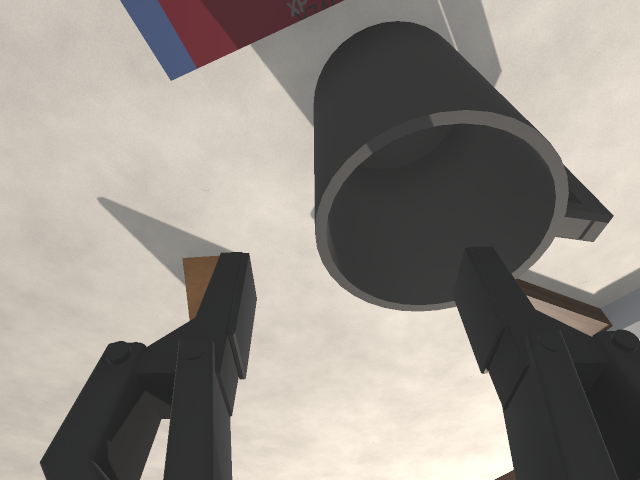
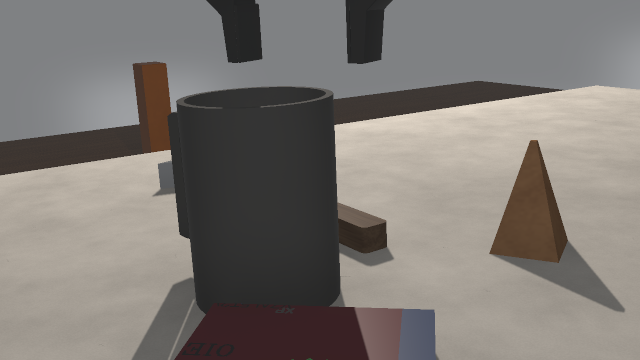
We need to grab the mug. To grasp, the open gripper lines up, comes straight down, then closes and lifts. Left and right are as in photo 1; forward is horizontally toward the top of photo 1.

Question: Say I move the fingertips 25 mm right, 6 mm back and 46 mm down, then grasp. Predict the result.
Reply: A finger hits the mug on the way in.

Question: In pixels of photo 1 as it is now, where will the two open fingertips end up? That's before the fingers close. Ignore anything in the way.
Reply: (335, 200) and (486, 197)
